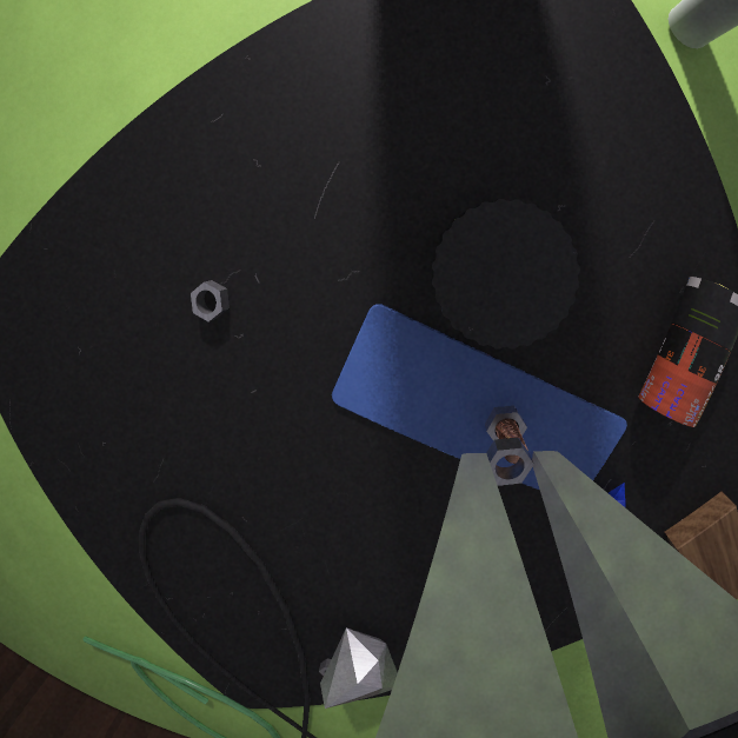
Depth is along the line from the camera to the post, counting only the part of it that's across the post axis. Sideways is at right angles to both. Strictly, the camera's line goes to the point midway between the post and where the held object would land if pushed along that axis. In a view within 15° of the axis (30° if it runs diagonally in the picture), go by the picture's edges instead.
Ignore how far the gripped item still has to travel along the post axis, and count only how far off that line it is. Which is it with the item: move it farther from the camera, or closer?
Move it farther from the camera, 2.6 mm.

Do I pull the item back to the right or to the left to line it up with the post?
right

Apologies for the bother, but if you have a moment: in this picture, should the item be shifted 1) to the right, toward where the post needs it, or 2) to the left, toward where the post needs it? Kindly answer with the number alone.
1
